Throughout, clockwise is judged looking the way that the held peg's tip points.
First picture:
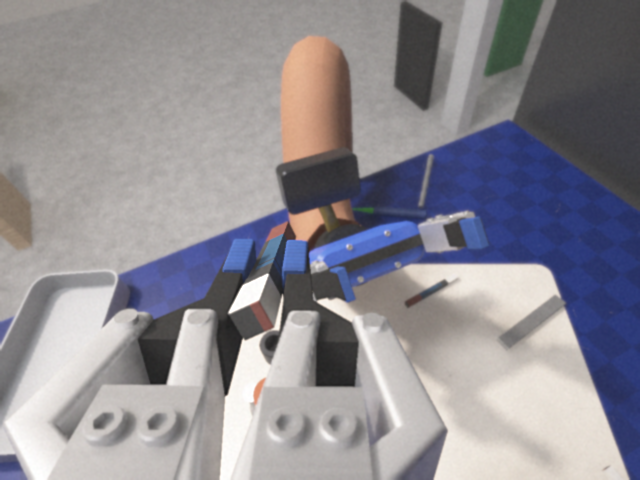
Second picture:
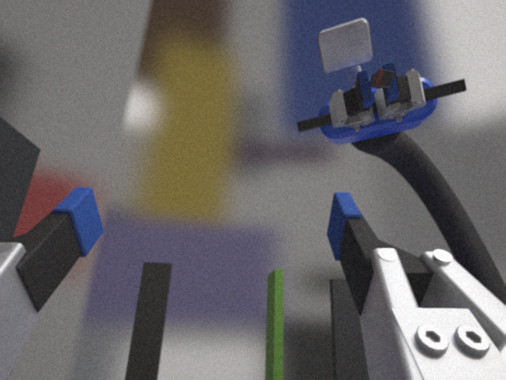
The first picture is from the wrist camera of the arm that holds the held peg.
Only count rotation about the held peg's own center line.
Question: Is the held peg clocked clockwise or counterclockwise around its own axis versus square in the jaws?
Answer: counterclockwise
